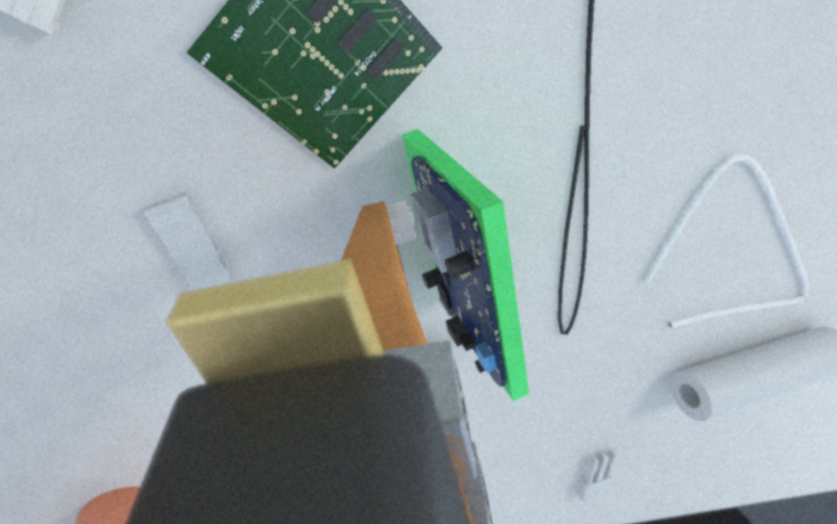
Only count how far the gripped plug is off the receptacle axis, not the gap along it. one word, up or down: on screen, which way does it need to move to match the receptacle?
down
